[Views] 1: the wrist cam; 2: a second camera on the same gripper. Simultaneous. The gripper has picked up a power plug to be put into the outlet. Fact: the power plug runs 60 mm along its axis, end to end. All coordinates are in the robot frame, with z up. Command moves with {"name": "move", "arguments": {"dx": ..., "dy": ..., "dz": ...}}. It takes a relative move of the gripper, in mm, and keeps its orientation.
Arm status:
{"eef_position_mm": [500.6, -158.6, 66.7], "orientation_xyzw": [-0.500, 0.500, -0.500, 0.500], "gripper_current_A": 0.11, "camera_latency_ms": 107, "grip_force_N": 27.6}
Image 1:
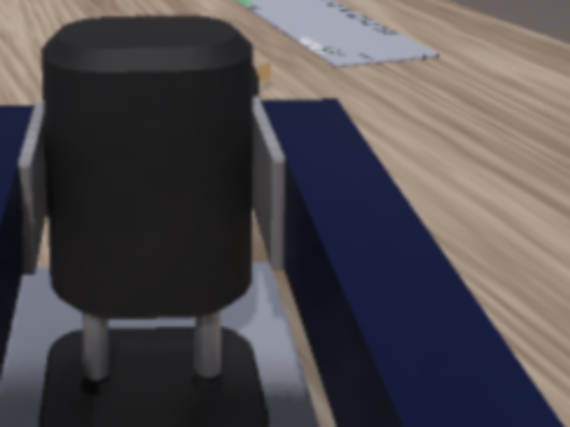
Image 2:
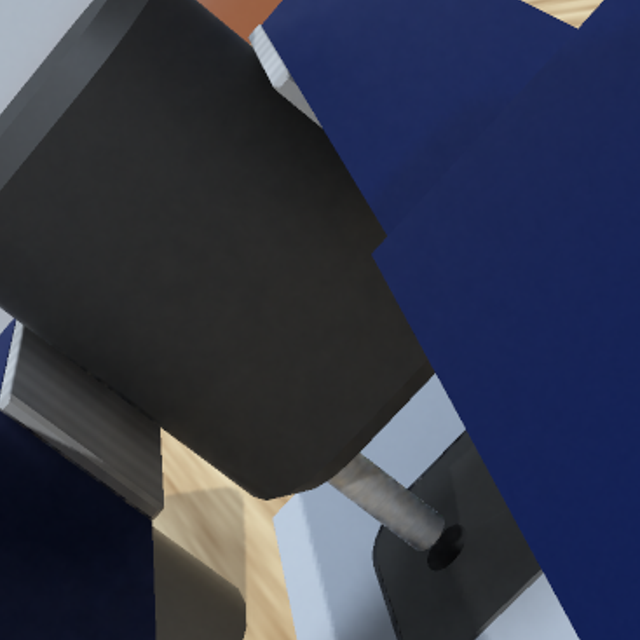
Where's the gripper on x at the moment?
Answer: 500.6 mm
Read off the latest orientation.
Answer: [-0.500, 0.500, -0.500, 0.500]
